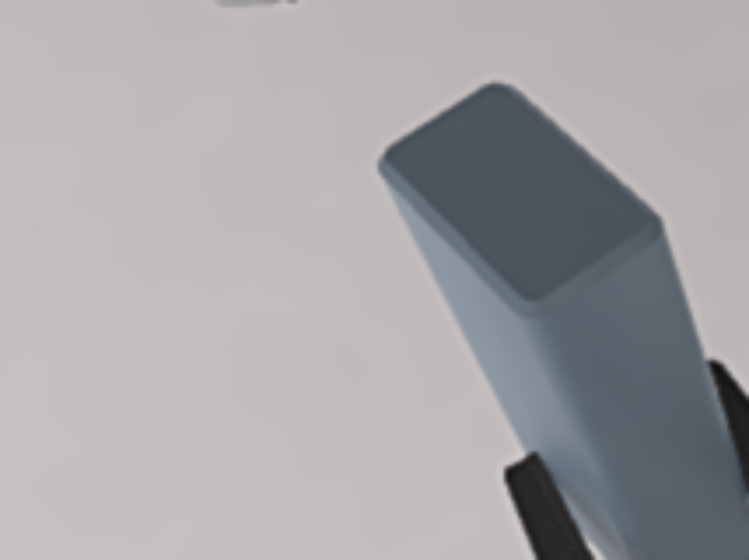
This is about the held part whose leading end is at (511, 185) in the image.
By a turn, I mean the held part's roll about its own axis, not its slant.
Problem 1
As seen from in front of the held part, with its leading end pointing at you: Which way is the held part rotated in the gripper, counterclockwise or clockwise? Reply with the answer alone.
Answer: Counterclockwise

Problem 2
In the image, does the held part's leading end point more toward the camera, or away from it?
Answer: Toward

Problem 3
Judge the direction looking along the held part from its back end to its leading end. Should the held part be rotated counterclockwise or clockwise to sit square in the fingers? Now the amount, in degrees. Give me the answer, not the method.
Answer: Counterclockwise, 11 deg

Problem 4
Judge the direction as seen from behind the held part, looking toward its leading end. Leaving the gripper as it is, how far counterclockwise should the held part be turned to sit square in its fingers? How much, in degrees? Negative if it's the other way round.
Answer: 11
